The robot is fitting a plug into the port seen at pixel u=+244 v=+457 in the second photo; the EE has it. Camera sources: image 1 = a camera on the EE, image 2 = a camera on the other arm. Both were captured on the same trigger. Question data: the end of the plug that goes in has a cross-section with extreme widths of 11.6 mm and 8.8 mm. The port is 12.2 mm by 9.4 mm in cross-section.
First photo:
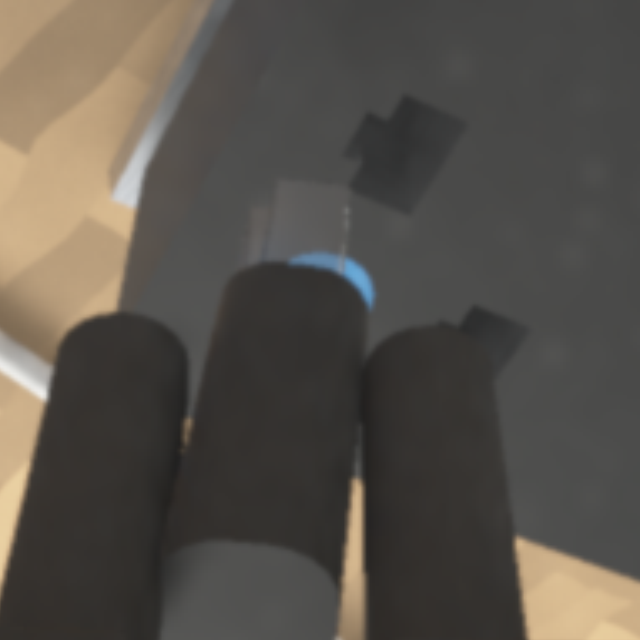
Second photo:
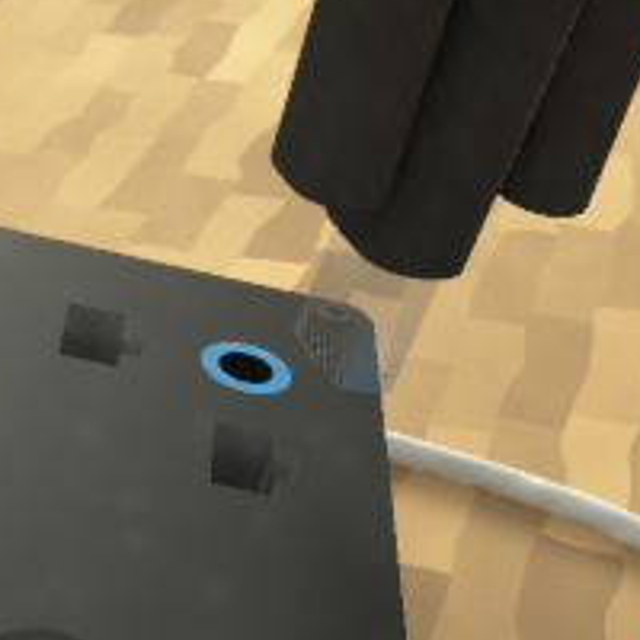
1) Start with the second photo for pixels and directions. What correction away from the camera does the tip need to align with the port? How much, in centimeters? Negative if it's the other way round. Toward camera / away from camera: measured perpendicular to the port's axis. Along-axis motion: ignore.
-0.7

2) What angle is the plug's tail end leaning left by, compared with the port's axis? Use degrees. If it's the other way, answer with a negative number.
-4

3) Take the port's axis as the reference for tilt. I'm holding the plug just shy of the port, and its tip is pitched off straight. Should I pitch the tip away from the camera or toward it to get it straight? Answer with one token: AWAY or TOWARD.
AWAY

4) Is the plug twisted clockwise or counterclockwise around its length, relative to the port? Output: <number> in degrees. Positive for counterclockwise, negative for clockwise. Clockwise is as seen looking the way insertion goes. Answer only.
23

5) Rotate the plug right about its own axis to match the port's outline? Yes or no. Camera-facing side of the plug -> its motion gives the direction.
No

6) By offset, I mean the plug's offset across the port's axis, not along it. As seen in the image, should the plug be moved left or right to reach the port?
Left
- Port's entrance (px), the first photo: [407, 156]
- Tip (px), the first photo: [310, 232]
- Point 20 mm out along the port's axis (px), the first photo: [416, 280]
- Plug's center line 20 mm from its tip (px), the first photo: [286, 375]
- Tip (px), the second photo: [340, 363]
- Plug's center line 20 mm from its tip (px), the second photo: [408, 199]
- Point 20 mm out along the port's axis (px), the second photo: [293, 300]
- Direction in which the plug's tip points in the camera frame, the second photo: [-0.27, 0.81, 0.52]
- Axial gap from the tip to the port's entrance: 1.1 cm
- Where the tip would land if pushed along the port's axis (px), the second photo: [312, 446]
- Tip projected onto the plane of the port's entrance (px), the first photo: [312, 167]
